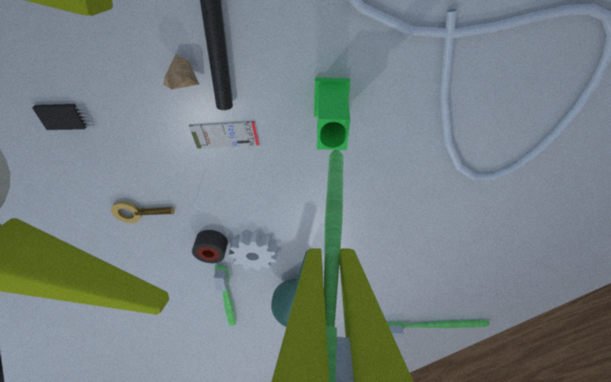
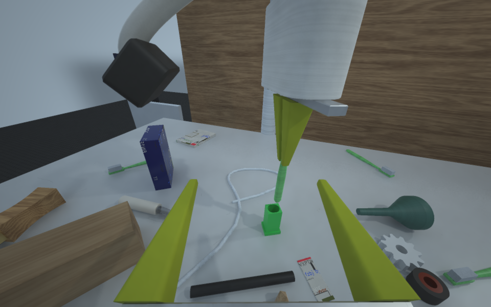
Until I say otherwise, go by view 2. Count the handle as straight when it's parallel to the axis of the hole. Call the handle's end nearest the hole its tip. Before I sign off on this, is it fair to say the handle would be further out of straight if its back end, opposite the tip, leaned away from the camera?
No

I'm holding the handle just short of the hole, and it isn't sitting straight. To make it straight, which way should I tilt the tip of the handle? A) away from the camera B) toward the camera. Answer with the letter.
B

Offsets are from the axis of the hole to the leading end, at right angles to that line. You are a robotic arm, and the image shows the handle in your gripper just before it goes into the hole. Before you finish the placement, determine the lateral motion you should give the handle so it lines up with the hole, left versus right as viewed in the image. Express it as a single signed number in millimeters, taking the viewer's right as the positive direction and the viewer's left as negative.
-3.0 mm

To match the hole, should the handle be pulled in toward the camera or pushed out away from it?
Pulled in
